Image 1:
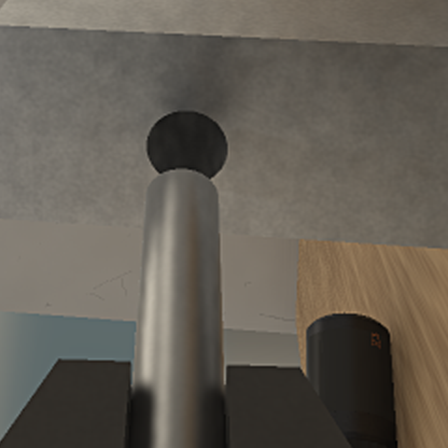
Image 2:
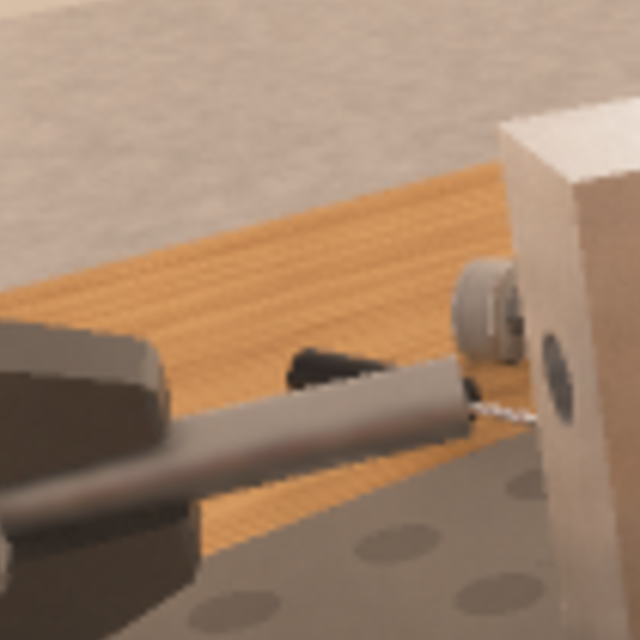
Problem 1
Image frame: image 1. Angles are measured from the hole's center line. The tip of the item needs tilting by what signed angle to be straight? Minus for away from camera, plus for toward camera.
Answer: -9°

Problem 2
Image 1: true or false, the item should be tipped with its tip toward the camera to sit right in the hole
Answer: false

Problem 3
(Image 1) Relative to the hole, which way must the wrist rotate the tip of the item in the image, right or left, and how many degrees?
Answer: Right, 5 degrees

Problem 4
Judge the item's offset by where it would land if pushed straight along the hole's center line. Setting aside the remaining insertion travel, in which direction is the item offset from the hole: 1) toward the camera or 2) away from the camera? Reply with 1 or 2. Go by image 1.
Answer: 2

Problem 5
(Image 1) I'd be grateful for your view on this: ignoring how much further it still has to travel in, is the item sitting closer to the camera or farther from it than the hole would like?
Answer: farther
